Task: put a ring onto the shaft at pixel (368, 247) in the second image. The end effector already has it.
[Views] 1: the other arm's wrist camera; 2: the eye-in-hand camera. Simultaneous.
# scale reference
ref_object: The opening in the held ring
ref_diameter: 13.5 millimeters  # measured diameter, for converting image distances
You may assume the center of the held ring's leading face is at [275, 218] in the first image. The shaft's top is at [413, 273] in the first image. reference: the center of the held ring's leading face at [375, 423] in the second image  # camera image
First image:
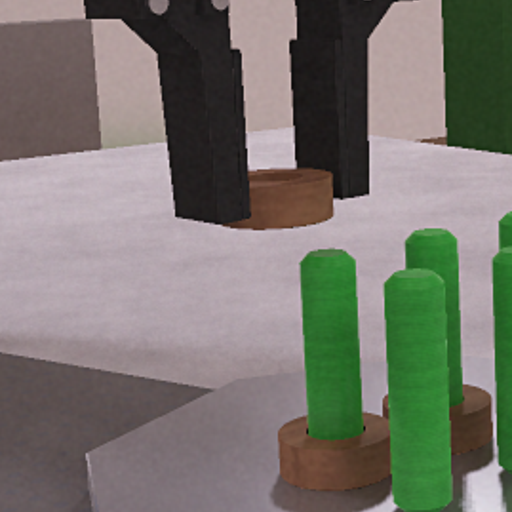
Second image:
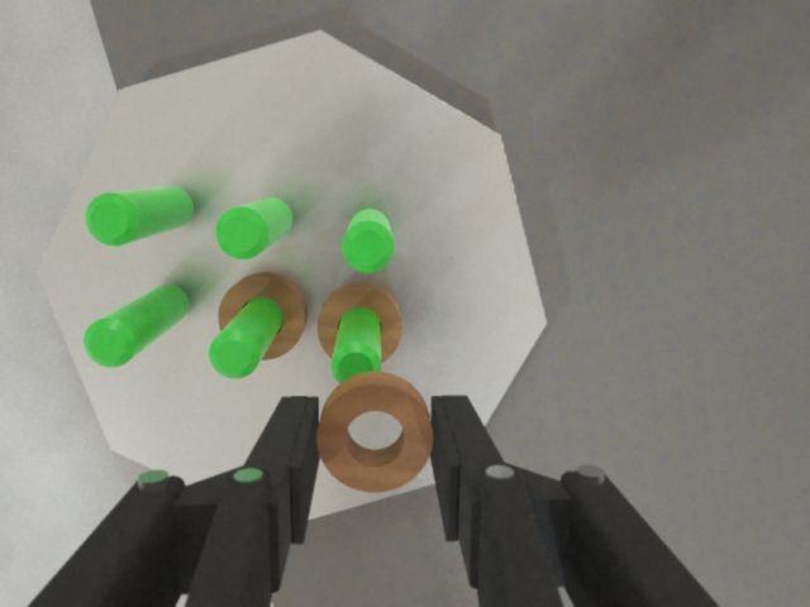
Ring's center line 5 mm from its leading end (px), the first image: [274, 196]
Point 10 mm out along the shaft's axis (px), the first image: [411, 225]
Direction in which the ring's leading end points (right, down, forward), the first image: [0.04, 0.99, 0.17]
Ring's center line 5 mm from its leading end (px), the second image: [375, 431]
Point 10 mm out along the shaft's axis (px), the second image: [367, 253]
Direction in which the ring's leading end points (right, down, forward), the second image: [-0.04, -0.20, 0.98]
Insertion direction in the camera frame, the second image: [-0.04, -0.20, 0.98]
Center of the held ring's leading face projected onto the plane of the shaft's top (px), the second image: [375, 412]
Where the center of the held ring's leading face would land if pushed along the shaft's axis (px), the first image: [277, 250]

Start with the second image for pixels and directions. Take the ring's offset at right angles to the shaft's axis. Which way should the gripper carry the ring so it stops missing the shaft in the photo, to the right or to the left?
It should carry it to the left.

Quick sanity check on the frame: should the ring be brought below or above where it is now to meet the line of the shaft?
Above
